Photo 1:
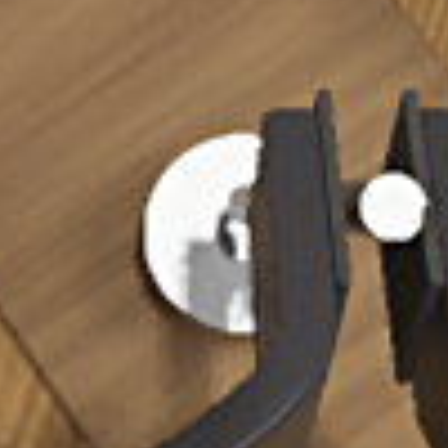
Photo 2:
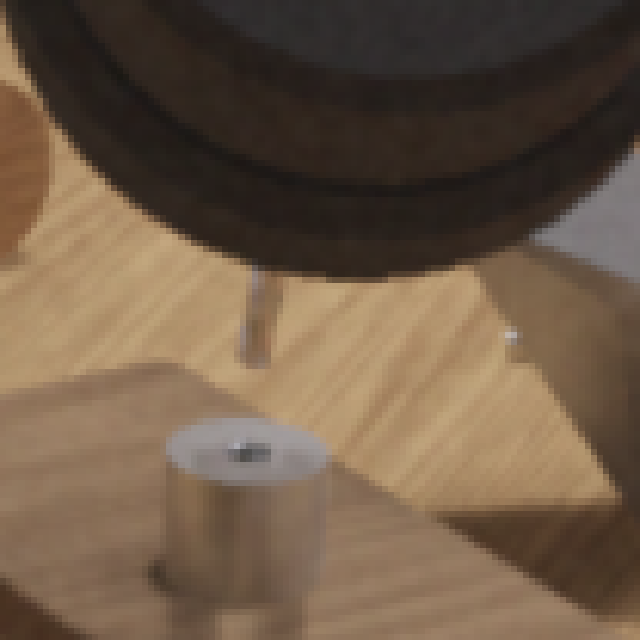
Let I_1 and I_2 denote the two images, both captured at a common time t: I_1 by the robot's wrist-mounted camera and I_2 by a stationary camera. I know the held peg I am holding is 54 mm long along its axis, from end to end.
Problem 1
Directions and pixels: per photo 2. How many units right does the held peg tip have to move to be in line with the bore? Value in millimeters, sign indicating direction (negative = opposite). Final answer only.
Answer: 0.0
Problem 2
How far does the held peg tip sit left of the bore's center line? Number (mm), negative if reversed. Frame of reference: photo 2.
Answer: 0.0
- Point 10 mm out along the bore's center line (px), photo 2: (251, 373)
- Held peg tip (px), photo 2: (251, 361)
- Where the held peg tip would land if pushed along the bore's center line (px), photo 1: (243, 207)
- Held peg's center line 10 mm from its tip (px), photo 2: (267, 285)
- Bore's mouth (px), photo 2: (248, 451)
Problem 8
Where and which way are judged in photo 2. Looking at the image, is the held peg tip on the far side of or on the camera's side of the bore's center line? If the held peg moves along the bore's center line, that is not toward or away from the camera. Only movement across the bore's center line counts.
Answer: Far side
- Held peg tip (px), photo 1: (246, 204)
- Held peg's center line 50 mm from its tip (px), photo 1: (378, 206)
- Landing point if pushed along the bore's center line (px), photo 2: (248, 442)
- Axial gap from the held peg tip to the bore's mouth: 10.4 mm
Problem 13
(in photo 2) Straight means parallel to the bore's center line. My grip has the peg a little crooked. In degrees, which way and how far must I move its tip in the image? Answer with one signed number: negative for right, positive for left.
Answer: -9°
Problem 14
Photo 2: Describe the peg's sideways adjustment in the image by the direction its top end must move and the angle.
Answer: Left, 9°
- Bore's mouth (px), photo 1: (243, 233)
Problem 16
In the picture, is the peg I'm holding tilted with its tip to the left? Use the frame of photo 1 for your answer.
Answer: Yes
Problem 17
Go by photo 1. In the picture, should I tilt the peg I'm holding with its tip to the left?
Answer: No
